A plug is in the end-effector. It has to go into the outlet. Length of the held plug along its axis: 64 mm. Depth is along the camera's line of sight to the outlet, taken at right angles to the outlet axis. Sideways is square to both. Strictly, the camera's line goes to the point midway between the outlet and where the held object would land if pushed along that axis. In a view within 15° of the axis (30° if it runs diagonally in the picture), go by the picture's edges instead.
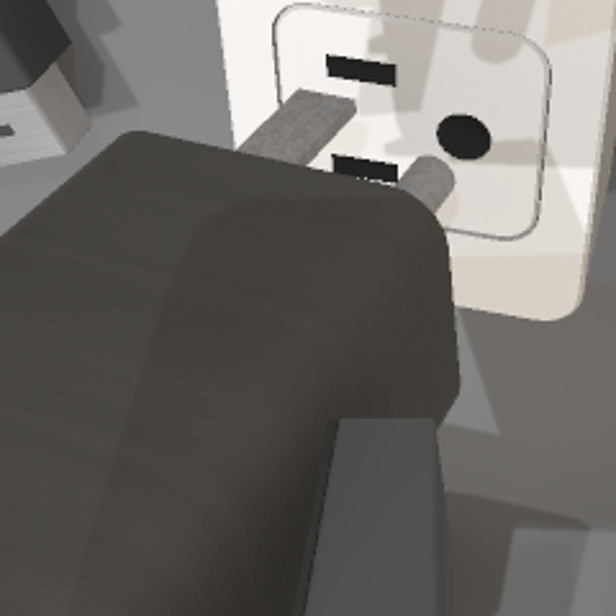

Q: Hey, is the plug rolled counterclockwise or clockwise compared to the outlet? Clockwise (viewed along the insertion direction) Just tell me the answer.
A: Counterclockwise

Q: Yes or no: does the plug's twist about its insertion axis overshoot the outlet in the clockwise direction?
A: No

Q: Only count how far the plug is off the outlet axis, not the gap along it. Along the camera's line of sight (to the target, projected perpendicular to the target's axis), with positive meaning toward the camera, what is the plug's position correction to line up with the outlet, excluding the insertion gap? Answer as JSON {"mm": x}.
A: {"mm": -1}

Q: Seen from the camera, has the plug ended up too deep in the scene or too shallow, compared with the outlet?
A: Too shallow

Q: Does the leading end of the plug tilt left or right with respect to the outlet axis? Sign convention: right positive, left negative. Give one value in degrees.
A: 11

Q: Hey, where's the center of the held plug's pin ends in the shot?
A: [382, 161]

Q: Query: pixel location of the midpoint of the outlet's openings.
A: [409, 128]

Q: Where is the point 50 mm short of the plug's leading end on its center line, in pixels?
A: [54, 545]

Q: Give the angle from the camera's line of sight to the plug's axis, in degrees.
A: 45°

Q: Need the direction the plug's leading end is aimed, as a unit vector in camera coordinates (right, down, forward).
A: [0.39, -0.58, 0.71]

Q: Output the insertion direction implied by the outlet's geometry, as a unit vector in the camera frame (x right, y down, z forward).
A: [0.20, -0.63, 0.75]

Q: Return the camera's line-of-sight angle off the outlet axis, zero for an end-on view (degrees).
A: 38°

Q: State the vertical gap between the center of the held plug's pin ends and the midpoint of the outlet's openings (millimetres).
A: 8 mm

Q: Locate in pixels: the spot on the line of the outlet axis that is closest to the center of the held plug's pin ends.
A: [389, 173]

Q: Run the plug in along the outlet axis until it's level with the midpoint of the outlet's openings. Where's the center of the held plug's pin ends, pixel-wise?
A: [403, 117]

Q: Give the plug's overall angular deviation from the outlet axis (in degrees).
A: 11°
